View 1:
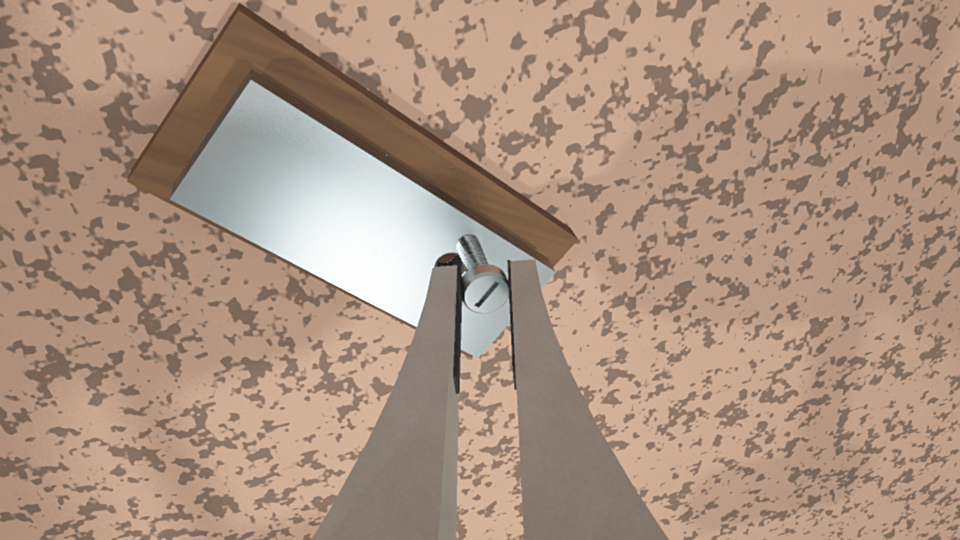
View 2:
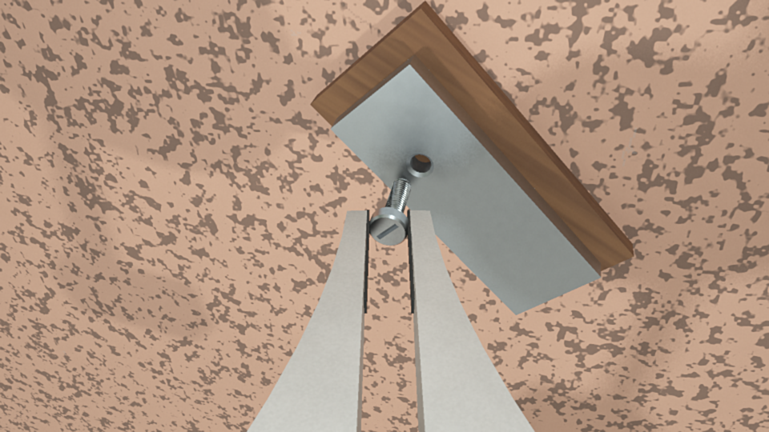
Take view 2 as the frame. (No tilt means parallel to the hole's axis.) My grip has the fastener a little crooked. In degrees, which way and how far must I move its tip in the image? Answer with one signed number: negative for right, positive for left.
-1.7°
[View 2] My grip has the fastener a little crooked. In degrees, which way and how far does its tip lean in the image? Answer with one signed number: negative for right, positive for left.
1.7°
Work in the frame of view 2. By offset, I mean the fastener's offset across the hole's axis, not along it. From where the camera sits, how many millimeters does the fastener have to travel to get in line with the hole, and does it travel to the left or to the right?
3.0 mm, to the right
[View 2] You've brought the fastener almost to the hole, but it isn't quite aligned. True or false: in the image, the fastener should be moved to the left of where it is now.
False
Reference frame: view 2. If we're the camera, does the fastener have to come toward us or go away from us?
toward us
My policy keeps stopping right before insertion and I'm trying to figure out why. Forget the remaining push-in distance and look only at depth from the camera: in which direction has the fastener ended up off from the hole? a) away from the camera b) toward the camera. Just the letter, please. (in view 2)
a
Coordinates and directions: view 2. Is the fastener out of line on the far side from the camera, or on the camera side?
On the far side from the camera, 8.1 mm.
